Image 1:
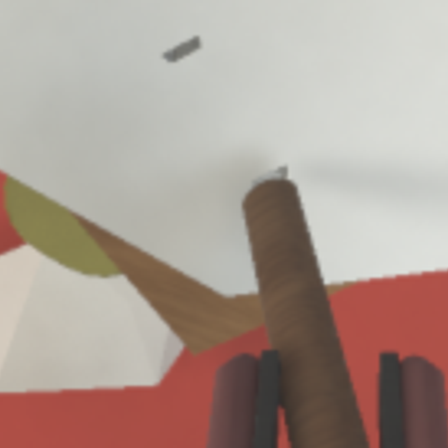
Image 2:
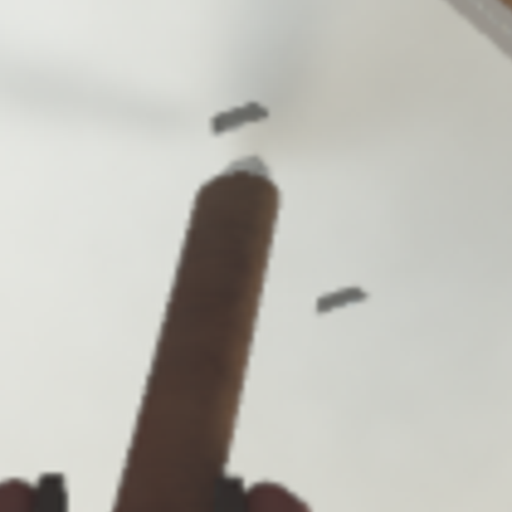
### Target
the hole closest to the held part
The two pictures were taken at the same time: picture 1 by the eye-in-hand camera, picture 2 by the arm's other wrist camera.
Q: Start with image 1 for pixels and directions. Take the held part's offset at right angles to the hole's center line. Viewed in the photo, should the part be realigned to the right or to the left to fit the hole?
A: Right
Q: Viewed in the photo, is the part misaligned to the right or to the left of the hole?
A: Left
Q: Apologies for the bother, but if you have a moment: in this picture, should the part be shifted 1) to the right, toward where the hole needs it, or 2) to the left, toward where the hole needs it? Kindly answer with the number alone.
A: 1
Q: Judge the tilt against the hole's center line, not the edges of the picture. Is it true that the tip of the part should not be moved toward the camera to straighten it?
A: No
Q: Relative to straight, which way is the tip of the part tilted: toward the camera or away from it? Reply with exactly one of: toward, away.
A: away
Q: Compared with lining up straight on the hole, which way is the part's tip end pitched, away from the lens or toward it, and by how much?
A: Away from the lens, 2°
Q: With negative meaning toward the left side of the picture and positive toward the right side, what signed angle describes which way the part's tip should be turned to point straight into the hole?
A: +5°
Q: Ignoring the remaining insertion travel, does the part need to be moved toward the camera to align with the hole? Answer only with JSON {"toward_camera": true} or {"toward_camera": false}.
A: {"toward_camera": false}
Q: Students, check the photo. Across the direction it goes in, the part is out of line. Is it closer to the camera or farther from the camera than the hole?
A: Closer
